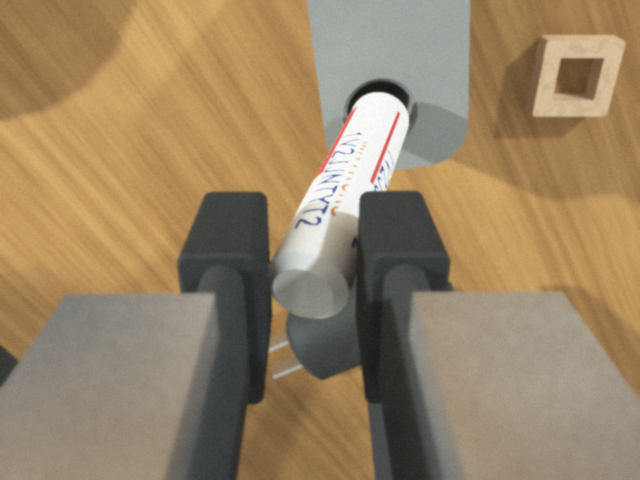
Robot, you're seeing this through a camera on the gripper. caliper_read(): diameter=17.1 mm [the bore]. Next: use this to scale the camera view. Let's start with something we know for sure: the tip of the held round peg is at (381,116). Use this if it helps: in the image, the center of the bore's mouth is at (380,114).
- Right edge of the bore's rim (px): (412,106)
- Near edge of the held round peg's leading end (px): (376,97)
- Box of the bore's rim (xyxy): [347, 82, 413, 144]
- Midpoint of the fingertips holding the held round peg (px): (313,259)
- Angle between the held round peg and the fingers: 19 degrees
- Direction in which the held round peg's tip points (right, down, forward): [0.28, -0.58, 0.77]
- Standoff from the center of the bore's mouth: 3.9 mm
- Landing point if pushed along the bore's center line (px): (379,110)

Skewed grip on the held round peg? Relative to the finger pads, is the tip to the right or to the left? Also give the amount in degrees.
16 degrees right

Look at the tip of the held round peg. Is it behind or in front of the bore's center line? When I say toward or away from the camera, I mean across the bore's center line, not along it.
In front

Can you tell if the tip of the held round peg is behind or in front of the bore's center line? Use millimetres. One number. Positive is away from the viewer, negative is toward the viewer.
-1.0

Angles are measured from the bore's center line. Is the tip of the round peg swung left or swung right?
It's swung right.
